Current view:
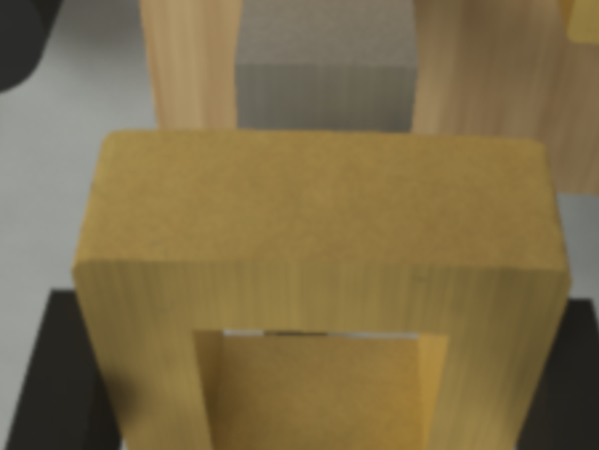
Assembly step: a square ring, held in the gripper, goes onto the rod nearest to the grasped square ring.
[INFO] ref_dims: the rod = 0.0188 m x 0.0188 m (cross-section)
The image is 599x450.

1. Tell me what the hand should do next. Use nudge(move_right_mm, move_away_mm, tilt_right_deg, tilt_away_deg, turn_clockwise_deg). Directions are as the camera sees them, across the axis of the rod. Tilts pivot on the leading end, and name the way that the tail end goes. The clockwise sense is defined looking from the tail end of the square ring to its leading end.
nudge(-0.1, -0.1, 0, 0, 0)
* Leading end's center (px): (322, 273)
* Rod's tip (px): (324, 132)
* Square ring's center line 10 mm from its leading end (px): (320, 361)
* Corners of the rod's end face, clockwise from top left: (233, 63), (418, 67), (404, 194), (241, 191)
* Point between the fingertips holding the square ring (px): (320, 334)
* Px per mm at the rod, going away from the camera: 6.8
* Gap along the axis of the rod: 20 mm
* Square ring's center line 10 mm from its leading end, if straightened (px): (320, 361)
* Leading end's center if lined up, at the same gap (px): (321, 273)
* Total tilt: 0°
